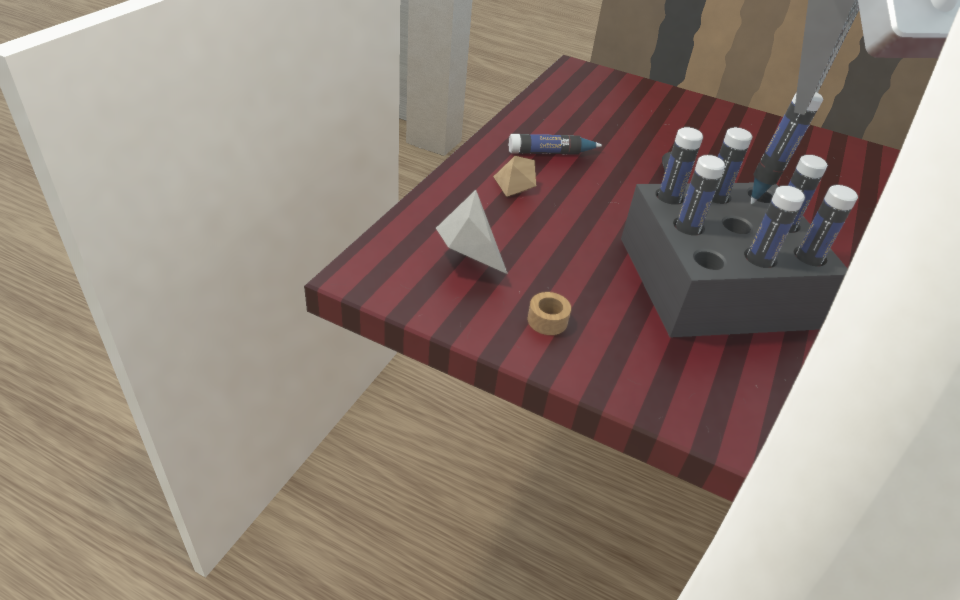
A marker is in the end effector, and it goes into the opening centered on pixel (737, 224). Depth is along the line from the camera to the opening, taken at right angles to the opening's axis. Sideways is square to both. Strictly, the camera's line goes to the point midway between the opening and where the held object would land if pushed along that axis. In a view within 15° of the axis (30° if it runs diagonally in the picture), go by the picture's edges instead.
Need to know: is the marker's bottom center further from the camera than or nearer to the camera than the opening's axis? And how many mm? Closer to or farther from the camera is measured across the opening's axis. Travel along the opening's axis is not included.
Further, 33 mm

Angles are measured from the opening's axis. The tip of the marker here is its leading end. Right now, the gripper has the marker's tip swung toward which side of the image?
Left

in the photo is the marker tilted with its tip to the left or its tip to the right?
left

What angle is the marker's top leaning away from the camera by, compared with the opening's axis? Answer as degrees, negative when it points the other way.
+4

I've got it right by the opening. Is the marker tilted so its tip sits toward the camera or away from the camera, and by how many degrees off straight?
Tip toward the camera, 4°
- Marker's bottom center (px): (751,203)
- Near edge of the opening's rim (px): (734,231)
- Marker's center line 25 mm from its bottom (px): (766,175)
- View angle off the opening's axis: 59 deg
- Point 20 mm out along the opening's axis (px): (746,202)
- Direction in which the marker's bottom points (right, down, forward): [-0.19, 0.74, 0.64]
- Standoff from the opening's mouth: 2 mm
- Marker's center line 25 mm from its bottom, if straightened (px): (763,175)
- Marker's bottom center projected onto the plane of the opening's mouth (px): (750,205)
